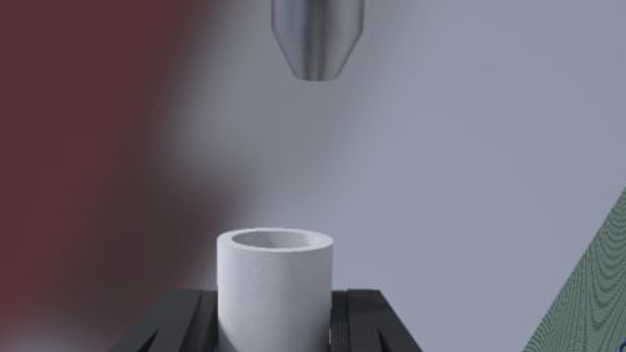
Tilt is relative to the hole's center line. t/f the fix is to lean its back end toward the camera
false

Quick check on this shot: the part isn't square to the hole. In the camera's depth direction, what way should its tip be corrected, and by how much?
Toward the camera, 12°

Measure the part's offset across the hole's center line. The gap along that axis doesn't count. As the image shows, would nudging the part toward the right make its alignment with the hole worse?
Yes

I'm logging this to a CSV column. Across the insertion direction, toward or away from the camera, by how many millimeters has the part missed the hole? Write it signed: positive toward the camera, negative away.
9.8
